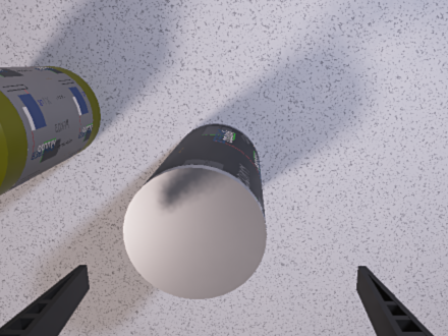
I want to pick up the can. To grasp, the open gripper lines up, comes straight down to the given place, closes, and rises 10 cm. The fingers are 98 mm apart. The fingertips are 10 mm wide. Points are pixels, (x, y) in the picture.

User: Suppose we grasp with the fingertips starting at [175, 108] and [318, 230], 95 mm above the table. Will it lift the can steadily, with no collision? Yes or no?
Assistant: No
